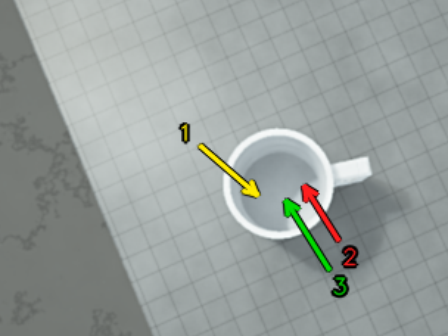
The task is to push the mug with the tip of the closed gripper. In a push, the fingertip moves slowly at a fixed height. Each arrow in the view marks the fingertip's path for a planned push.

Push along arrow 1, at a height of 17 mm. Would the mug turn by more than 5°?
Yes.
